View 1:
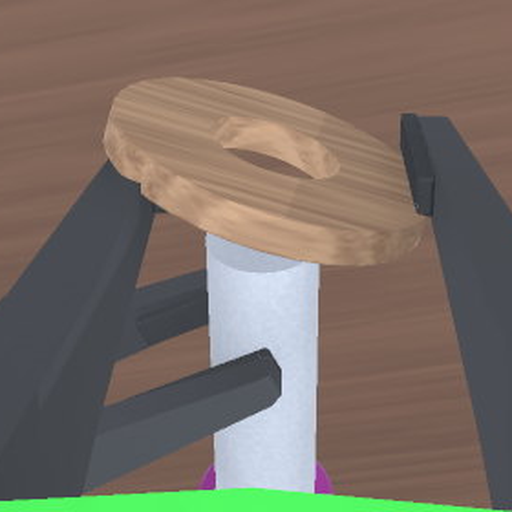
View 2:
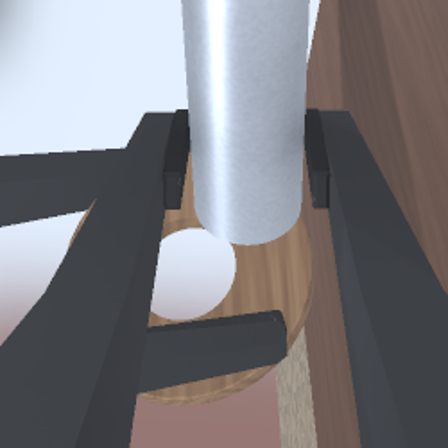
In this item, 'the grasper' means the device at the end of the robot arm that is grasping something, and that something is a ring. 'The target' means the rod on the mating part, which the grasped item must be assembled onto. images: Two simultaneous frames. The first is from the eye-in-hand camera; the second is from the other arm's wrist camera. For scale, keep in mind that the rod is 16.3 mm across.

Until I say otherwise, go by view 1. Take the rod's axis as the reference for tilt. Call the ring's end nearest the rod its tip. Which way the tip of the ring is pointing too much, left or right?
It points too much to the left.

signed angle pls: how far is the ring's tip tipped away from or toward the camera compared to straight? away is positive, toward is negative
-10°

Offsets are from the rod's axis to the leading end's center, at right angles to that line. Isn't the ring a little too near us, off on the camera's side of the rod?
Yes

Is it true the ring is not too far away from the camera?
Yes
